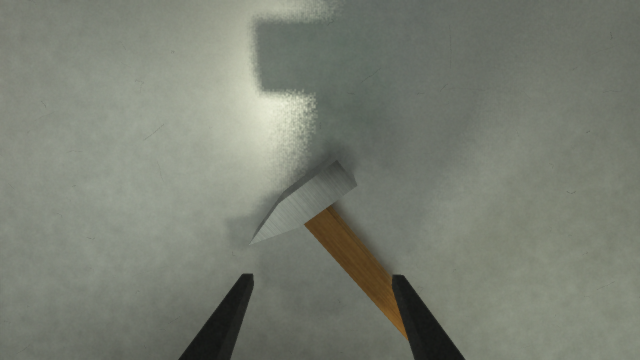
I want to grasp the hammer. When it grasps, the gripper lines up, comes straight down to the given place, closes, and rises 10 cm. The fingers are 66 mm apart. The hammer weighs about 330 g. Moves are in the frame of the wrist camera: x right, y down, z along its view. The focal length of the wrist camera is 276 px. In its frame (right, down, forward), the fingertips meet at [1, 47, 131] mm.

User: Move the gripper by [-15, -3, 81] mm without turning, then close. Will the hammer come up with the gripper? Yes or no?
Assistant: No

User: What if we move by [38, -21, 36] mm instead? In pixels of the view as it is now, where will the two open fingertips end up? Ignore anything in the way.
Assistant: [330, 222] and [439, 223]

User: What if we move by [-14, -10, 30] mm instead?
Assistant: [241, 242] and [354, 243]

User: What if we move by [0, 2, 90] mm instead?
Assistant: [280, 240] and [362, 241]

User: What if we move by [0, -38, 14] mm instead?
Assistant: [259, 197] and [385, 198]

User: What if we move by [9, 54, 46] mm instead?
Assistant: [285, 336] and [387, 337]

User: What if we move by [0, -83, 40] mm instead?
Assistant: [268, 122] and [375, 122]

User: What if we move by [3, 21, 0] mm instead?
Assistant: [260, 322] and [398, 324]

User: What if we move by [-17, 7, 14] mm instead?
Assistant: [227, 283] and [353, 284]
